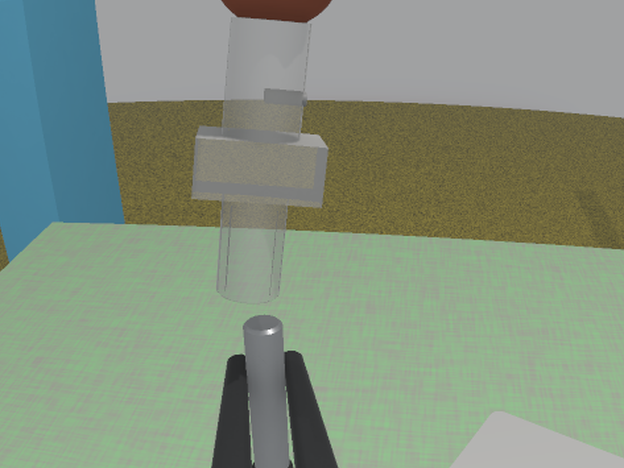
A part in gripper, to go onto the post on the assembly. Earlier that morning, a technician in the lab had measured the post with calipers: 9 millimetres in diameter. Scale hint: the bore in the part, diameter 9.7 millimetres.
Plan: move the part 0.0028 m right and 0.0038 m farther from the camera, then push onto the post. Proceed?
No. Tilt the part's tail end 8 deg left and 3 deg closer to the camera, pivoting on its leading end. Then make that move, and push it straight on.
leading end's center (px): x=247, y=291
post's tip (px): x=262, y=322
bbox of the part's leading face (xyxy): [216, 279, 278, 304]
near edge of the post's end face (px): x=263, y=330
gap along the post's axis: 0.0098 m
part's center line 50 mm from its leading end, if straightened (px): x=231, y=53
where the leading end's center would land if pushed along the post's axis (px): x=250, y=331
